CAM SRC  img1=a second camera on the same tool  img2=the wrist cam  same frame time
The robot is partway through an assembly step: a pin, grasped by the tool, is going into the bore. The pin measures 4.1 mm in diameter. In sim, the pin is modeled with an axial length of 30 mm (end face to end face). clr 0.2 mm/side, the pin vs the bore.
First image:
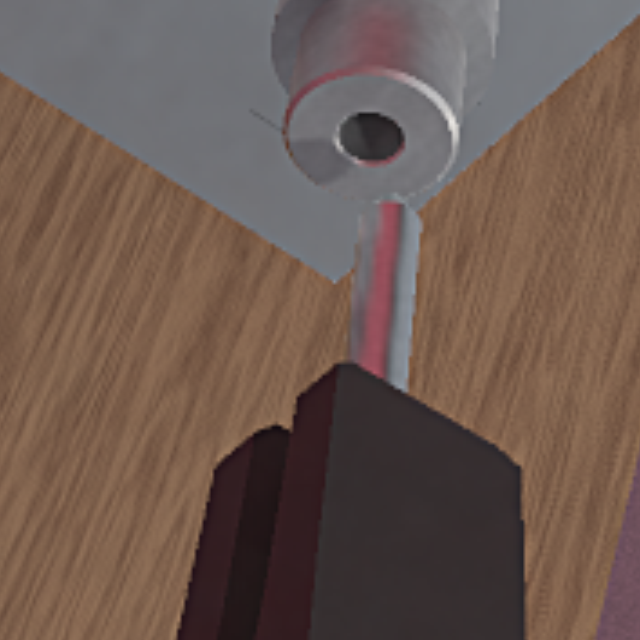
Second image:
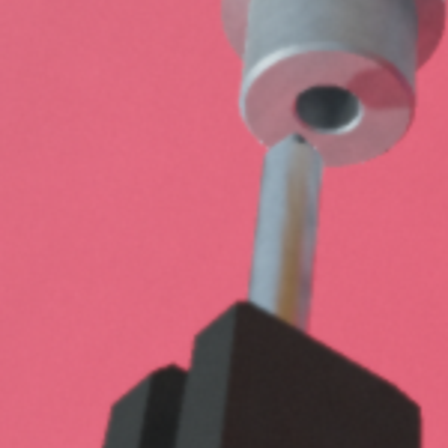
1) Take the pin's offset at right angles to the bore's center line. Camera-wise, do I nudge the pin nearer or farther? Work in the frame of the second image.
farther
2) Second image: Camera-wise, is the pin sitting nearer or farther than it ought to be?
nearer
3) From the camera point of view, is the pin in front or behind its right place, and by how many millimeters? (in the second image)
In front, 1.3 mm
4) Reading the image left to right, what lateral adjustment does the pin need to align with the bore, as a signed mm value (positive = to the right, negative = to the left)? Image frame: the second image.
+2.0 mm
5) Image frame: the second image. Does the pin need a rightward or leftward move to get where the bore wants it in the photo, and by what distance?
Rightward, 2.0 mm
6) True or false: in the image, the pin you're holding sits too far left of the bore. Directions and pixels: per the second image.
True
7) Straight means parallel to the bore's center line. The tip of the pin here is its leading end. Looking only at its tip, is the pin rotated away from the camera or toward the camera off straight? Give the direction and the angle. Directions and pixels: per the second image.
Away from the camera, 2°
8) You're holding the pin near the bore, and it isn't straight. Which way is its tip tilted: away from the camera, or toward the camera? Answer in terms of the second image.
away
